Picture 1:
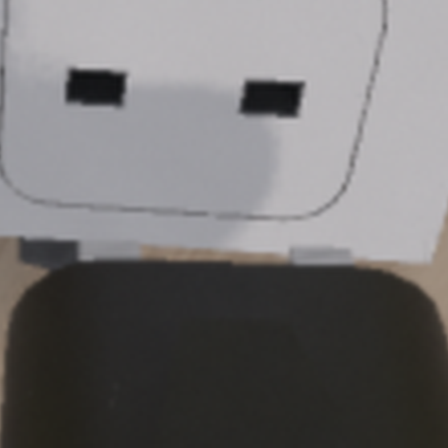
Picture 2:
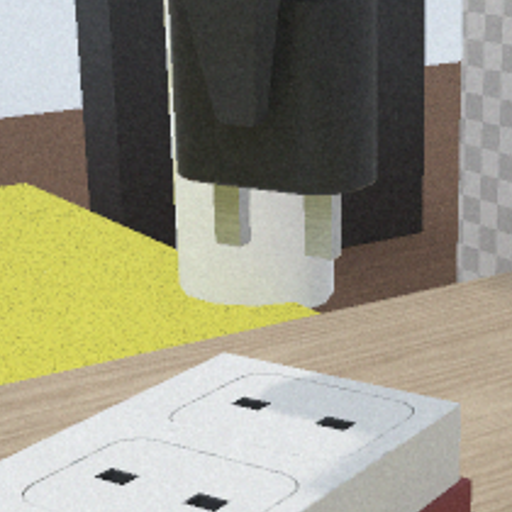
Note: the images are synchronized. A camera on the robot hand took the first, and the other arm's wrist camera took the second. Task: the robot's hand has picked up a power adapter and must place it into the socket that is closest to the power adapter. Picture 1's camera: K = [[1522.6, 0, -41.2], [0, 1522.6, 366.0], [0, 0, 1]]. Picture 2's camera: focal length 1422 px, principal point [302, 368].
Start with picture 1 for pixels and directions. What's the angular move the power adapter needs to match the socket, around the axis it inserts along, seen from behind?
2 degrees clockwise

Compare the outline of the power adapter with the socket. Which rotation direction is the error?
Counterclockwise

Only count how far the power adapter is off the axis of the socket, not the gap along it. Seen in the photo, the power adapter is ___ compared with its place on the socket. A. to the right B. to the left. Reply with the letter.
A

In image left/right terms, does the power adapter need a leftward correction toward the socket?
Yes

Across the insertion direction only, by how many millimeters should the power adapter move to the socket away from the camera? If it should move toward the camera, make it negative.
+2 mm

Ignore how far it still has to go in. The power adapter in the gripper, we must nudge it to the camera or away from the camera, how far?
Away from the camera, 2 mm.
